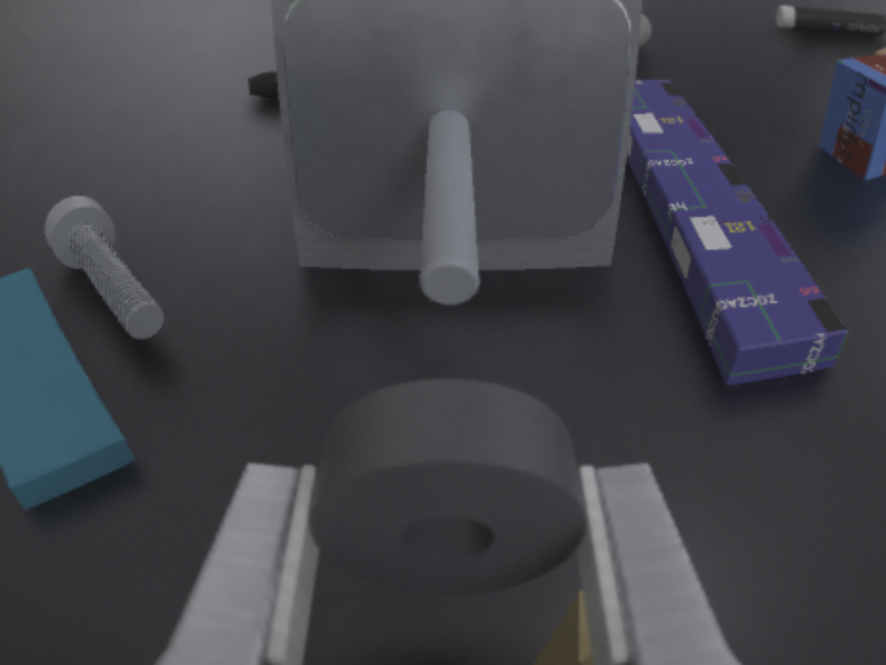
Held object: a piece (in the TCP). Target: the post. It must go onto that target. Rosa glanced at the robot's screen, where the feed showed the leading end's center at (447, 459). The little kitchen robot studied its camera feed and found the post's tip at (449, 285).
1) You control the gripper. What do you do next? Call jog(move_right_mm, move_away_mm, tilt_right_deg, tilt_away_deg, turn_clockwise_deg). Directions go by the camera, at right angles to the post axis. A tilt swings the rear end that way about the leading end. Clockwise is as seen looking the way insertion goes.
jog(0.3, -1.8, 0, 3, 0)
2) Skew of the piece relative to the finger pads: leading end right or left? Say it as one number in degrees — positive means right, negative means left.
0
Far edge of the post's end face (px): (449, 304)
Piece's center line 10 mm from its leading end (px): (447, 527)
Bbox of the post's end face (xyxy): [423, 265, 475, 304]
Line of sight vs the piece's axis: 52°
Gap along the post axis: 31.2 mm
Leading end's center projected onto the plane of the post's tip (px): (447, 294)
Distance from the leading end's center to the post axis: 1.8 mm
